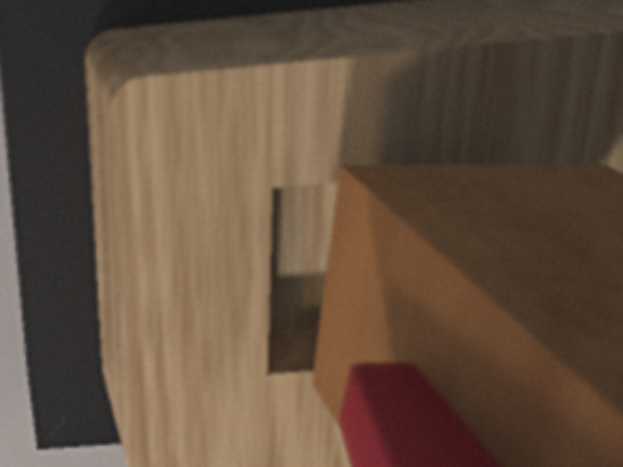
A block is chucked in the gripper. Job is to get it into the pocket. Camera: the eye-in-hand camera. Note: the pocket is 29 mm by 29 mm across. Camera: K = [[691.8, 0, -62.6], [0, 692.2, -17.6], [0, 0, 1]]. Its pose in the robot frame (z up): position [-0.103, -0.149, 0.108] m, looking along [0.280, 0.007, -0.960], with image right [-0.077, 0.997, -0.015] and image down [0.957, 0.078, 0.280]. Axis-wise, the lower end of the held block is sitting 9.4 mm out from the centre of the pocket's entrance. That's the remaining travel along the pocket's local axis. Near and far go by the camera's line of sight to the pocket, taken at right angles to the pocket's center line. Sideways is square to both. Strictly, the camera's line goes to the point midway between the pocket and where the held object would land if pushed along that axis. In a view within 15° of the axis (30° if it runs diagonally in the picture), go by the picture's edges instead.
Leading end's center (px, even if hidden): [449, 276]
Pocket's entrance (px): [383, 276]
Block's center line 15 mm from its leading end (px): [562, 380]
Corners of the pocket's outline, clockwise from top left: [272, 187], [513, 167], [487, 358], [267, 374]
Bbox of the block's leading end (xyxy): [315, 167, 594, 378]
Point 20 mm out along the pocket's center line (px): [502, 412]
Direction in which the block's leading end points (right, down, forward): [0.03, -0.22, 0.97]
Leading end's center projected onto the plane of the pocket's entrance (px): [397, 225]

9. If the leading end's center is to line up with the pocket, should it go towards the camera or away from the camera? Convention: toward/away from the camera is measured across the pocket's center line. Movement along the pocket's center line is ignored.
Away

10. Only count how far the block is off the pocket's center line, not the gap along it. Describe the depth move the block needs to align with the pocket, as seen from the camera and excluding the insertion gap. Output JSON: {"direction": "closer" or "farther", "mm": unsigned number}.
{"direction": "farther", "mm": 5.2}

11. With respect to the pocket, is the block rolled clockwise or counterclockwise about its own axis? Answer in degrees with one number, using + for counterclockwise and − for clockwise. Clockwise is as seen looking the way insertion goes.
-5.4

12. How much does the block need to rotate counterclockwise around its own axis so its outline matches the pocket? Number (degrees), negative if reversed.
5.4

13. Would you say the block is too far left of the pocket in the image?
No

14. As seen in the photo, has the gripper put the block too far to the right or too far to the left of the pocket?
It has put it too far to the right.

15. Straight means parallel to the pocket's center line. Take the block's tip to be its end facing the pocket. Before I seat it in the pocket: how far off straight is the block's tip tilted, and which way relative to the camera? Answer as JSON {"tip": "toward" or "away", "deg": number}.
{"tip": "away", "deg": 3.0}

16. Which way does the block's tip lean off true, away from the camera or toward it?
Away

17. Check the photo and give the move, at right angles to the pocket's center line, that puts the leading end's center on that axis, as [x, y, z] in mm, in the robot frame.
[7.6, 0.2, 0.0]

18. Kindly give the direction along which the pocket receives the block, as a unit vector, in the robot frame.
[0.00, 0.00, -1.00]
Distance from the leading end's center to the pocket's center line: 7.6 mm
